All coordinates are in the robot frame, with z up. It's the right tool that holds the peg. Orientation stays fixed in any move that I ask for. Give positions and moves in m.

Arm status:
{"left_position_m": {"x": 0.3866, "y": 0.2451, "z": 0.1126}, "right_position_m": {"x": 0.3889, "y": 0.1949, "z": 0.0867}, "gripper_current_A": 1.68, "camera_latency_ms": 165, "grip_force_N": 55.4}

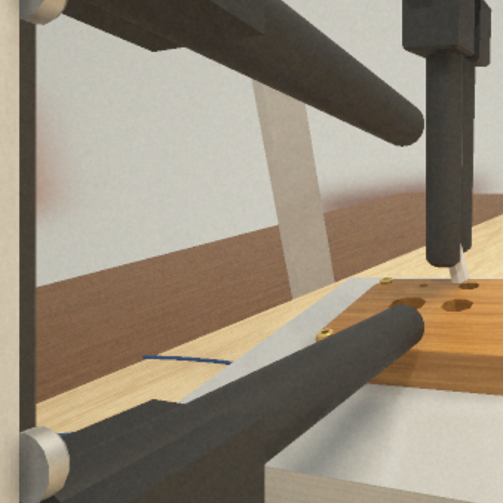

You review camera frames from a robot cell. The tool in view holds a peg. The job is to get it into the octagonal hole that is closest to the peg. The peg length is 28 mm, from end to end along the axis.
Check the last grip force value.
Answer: 55.4 N
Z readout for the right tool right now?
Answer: 0.0867
